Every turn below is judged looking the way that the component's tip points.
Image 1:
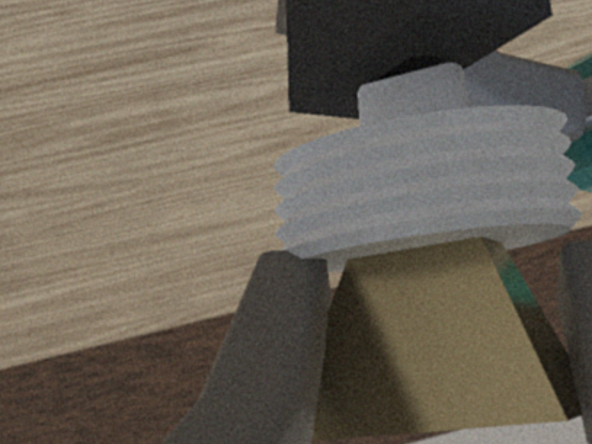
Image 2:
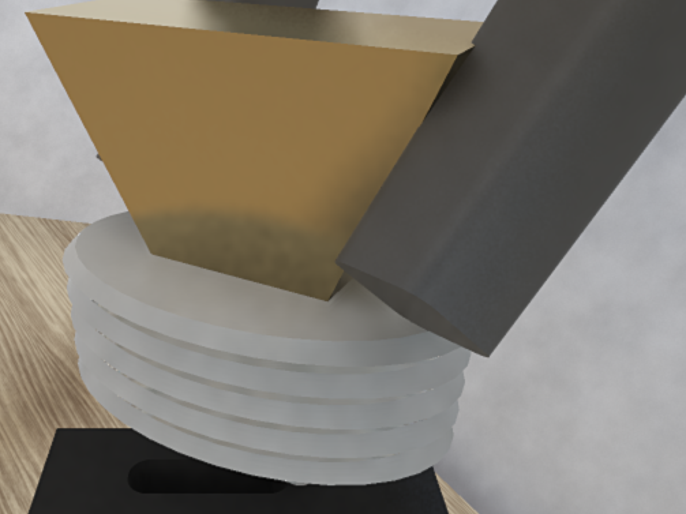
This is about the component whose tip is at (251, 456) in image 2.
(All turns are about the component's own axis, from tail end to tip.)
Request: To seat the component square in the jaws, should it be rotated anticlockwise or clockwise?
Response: Clockwise
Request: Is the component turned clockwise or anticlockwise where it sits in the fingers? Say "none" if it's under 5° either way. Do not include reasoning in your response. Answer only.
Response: Anticlockwise
